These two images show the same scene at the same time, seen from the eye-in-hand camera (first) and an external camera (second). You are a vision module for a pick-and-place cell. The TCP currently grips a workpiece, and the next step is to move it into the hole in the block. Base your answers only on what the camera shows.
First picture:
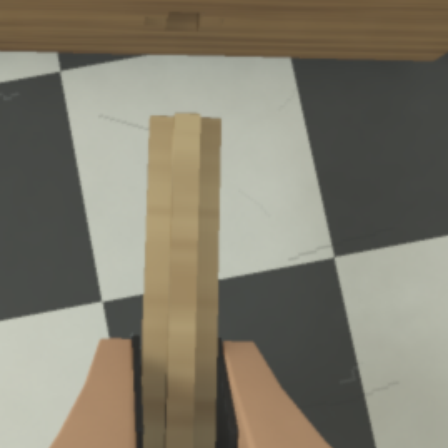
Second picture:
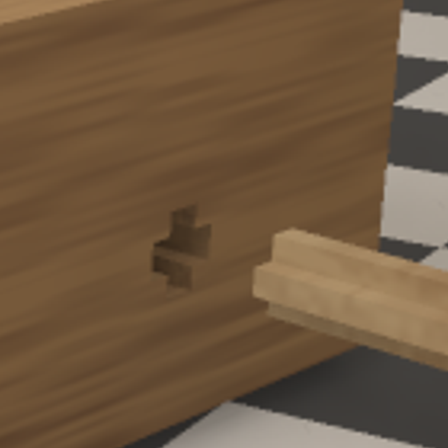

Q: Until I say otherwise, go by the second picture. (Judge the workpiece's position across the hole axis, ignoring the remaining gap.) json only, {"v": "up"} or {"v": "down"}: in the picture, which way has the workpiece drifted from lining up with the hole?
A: {"v": "up"}
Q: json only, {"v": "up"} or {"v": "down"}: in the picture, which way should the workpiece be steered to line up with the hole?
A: {"v": "down"}
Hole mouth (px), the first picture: (183, 22)
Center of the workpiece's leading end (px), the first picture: (184, 118)
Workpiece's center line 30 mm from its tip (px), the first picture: (177, 392)
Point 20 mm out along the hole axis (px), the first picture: (182, 195)
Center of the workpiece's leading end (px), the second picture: (278, 271)
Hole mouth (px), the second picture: (181, 252)
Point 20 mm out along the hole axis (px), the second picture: (353, 302)
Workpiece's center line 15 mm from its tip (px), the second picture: (413, 311)
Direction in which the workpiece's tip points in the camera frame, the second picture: [-0.68, -0.28, 0.68]
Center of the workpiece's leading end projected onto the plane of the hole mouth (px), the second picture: (183, 243)
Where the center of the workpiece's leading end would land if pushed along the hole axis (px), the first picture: (185, 20)
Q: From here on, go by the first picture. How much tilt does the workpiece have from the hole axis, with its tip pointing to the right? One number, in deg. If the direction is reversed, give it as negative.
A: 1
